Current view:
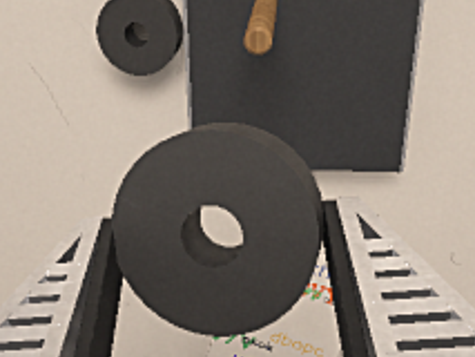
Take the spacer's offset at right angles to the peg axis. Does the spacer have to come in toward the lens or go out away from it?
in
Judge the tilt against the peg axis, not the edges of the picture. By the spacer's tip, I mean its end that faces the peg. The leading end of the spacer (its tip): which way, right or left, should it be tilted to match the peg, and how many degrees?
Left, 10°
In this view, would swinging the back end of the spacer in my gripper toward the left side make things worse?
Yes
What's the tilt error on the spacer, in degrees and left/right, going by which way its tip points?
10° right
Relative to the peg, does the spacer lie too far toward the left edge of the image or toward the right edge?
It lies too far toward the right edge.
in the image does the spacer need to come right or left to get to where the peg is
left
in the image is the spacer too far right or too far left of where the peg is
too far right
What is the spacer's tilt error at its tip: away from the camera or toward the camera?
The tip is off by 13° away from the camera.
